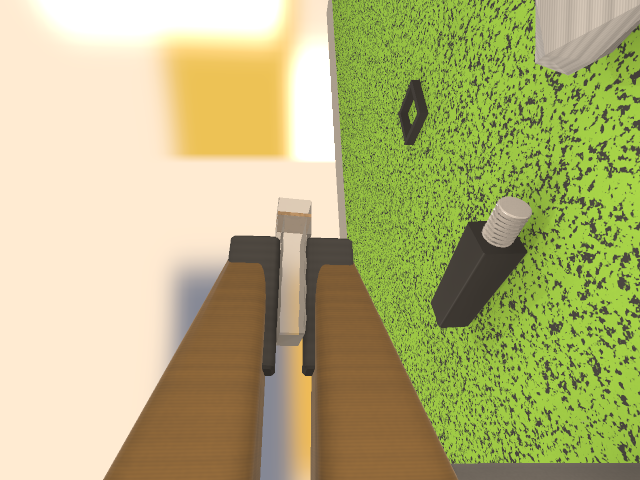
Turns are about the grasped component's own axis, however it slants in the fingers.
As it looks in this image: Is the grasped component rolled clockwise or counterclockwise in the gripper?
clockwise

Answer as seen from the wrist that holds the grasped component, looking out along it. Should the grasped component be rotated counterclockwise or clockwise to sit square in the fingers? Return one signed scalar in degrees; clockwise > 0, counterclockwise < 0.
-5.4
